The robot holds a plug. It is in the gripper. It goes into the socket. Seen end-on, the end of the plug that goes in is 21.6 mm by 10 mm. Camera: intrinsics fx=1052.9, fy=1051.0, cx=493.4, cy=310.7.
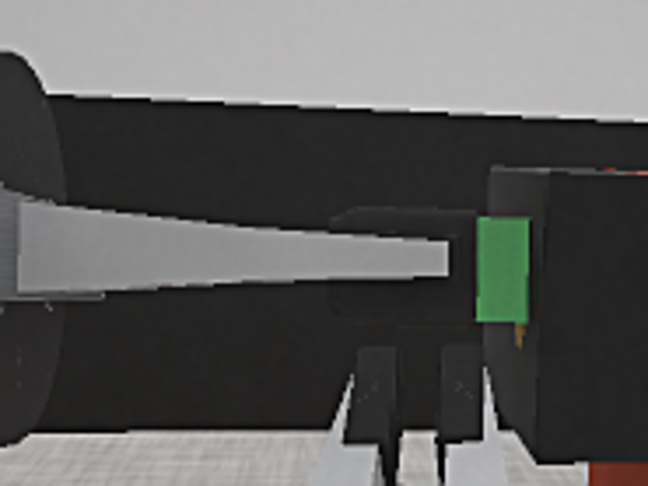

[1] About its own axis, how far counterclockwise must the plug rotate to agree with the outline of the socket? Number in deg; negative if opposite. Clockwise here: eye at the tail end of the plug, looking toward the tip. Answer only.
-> -7
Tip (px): (526, 271)
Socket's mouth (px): (520, 297)
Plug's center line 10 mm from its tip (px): (479, 270)
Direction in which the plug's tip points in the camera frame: [1.00, 0.03, 0.09]
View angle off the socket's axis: 80°
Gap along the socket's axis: 0.6 mm
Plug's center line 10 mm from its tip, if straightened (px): (479, 270)
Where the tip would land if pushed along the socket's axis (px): (529, 271)
